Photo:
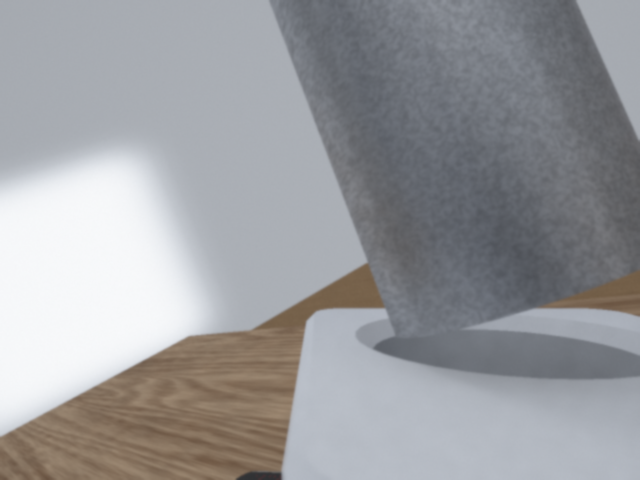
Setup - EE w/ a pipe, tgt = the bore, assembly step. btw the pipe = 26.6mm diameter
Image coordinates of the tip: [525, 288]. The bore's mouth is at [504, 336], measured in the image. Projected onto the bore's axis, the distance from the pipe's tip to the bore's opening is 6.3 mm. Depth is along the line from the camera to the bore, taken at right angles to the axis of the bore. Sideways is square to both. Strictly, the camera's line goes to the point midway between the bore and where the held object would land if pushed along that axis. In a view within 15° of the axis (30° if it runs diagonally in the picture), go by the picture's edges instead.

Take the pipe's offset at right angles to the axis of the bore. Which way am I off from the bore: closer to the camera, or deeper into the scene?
Closer to the camera.

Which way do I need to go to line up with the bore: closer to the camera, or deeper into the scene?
Deeper into the scene.

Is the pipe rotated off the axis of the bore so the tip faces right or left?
Right
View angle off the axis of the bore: 79°
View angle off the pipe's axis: 83°
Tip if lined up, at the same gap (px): [505, 280]
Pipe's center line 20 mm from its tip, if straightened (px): [526, 80]
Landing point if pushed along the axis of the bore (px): [524, 354]
